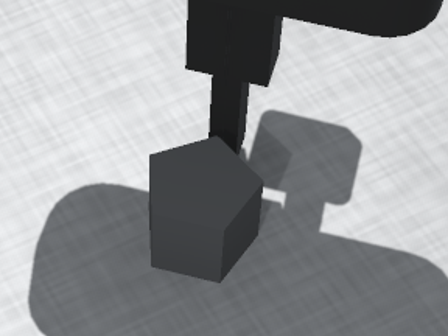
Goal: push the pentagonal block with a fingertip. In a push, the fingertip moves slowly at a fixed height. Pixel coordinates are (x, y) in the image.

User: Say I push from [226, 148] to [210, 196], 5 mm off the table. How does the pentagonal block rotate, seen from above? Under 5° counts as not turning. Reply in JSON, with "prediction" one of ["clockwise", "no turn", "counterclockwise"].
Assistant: {"prediction": "no turn"}

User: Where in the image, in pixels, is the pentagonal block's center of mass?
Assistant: [199, 210]
